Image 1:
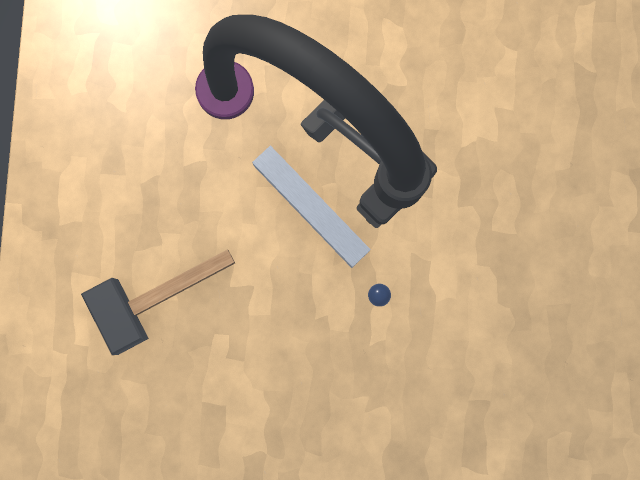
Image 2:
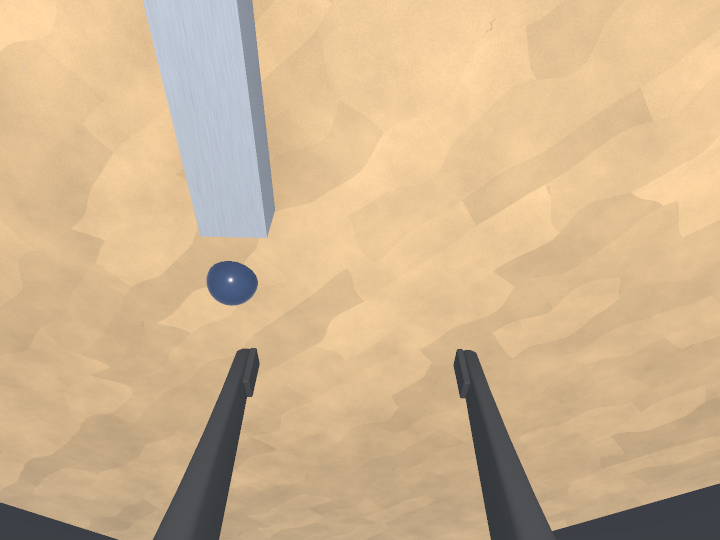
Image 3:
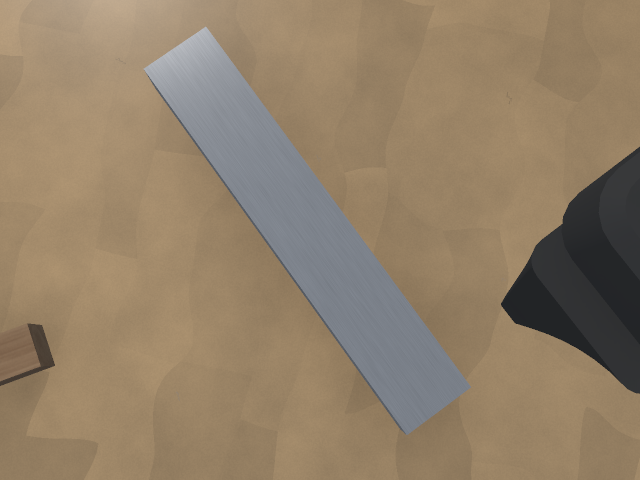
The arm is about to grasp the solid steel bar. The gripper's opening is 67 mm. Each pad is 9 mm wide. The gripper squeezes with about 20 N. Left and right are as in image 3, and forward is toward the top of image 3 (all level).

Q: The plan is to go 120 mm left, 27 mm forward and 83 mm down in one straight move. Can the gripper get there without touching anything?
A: Yes
